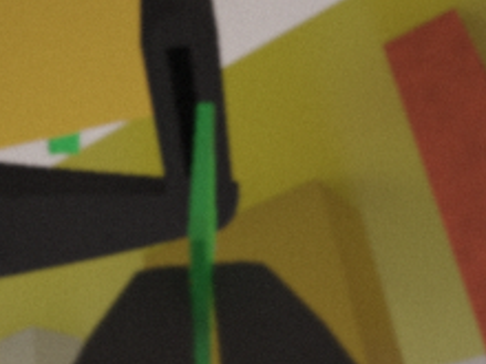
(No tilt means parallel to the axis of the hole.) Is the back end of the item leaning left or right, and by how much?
Left, 5°
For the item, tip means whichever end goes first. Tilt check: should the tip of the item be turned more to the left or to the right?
left
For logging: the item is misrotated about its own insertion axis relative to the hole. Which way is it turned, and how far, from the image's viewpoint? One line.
clockwise 5 degrees
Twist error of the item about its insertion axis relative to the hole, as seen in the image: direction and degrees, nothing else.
clockwise 5°
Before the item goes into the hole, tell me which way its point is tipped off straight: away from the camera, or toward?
Away
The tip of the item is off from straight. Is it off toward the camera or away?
away
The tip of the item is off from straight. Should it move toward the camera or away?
toward
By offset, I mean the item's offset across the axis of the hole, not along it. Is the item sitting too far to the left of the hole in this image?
No
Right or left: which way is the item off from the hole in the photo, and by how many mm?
Right, 2.3 mm
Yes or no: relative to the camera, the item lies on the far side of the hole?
Yes
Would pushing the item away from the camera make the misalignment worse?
Yes
